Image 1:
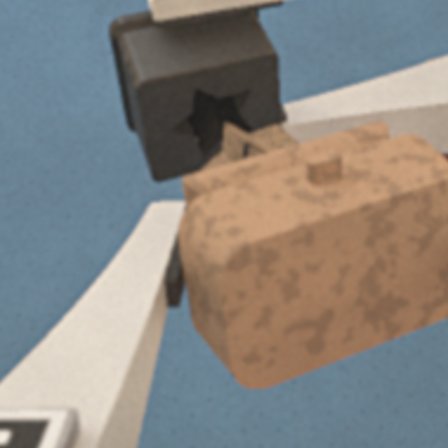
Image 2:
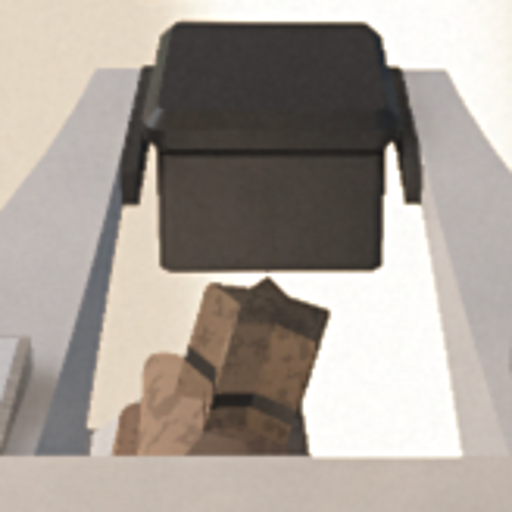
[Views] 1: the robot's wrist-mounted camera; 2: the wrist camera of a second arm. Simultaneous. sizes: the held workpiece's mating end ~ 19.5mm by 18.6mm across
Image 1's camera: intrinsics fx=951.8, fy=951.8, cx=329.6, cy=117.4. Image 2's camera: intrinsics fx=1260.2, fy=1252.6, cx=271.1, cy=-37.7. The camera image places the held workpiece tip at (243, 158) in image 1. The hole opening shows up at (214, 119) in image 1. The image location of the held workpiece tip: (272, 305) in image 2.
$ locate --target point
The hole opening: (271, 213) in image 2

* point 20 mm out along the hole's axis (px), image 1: (240, 180)
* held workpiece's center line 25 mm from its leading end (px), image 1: (293, 211)
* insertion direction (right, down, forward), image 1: [-0.35, -0.62, 0.70]
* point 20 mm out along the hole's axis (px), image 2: (271, 330)
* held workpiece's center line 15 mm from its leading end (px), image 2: (245, 394)
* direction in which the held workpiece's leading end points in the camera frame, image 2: [0.27, -0.94, -0.21]
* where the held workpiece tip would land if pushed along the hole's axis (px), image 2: (272, 223)
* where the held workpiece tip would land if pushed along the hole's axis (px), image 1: (225, 117)

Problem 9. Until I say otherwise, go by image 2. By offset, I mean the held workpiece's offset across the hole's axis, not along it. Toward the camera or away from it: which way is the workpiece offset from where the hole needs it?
Toward

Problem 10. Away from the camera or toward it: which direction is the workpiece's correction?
Away from the camera.

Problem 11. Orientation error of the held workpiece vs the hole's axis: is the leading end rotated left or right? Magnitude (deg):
right, 16°

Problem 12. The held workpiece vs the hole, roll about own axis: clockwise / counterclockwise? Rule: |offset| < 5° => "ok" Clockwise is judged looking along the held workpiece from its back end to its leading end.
ok

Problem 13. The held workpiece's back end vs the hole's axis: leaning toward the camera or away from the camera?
toward

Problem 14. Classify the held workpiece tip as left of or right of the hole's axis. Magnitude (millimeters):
right, 0.1 mm
